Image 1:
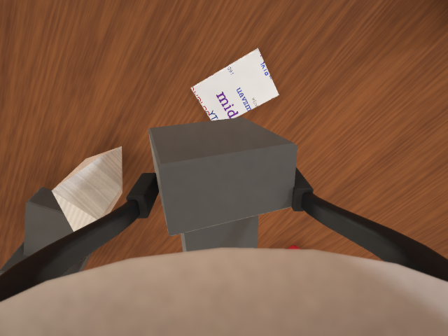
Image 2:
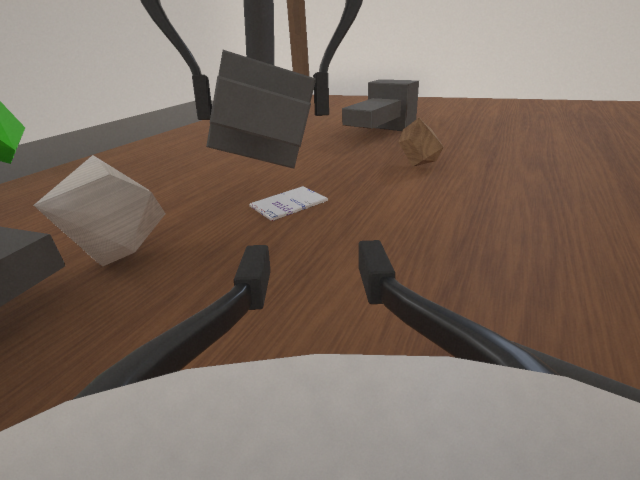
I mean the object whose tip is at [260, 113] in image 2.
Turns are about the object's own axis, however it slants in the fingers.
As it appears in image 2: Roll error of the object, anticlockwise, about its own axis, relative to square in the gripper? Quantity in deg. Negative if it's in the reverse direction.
-17

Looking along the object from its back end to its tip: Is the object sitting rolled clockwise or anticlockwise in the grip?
Anticlockwise

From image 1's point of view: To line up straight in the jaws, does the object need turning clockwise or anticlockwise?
Clockwise
